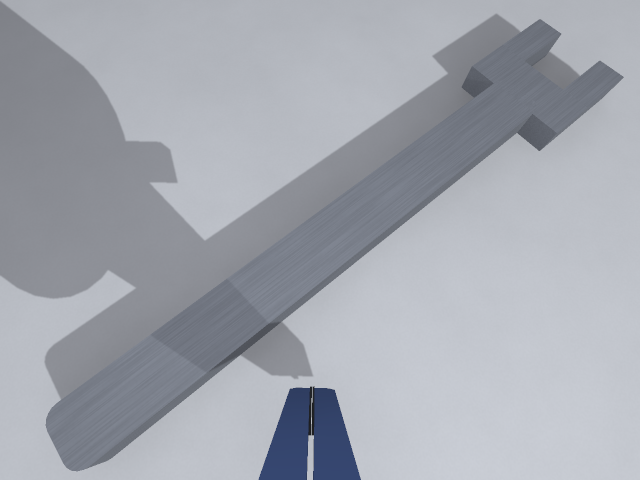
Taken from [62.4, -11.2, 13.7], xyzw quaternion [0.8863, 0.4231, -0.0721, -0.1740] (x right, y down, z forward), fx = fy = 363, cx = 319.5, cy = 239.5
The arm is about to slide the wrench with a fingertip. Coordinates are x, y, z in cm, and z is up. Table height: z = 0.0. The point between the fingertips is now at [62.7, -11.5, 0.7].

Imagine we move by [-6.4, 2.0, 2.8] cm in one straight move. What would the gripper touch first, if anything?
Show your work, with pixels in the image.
Path of the gripper's tip: [312, 395] to [236, 183]
Height above the table: 0.7 cm to 3.5 cm
Nothing is in the way.
Answer: Nothing
